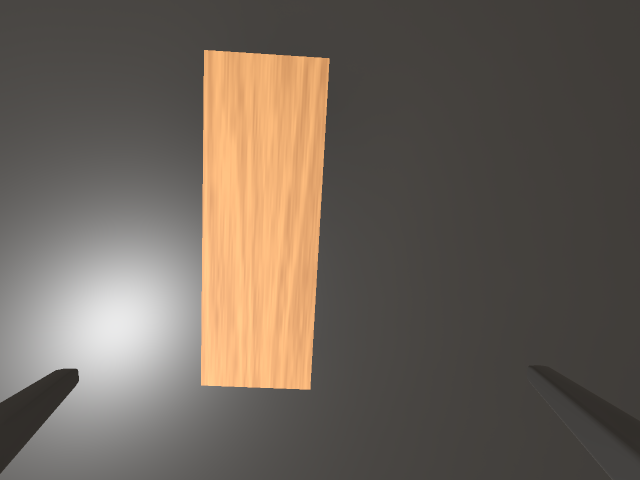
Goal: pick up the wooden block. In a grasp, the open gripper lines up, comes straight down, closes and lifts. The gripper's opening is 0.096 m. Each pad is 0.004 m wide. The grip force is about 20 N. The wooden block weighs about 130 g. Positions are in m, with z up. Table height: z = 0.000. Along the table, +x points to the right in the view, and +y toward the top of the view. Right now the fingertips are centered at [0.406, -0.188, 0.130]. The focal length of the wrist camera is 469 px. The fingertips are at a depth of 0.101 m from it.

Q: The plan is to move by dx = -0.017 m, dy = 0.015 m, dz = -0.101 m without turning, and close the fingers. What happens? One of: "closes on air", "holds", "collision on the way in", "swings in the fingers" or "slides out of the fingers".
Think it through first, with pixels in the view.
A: Open fingertips: [149, 227] and [379, 227]
Their height above the table: 0.029 m
Way in: clear.
The fingers overlap it by 0.004 m from their tips.
Width at the pads: 0.047 m
Once gripped, the pads press on it head-on.
Weight: about 130 g
Center of mass: [264, 225], 0.003 m horizontally from the middle of where it's gripped
The pads can hold that.
Answer: holds

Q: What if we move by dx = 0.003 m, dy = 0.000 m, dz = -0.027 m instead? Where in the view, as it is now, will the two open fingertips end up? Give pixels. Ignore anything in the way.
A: [138, 327] and [493, 325]

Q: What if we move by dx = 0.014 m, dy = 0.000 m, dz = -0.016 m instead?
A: [166, 342] and [550, 340]

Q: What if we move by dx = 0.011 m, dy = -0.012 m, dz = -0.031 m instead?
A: [173, 361] and [510, 359]
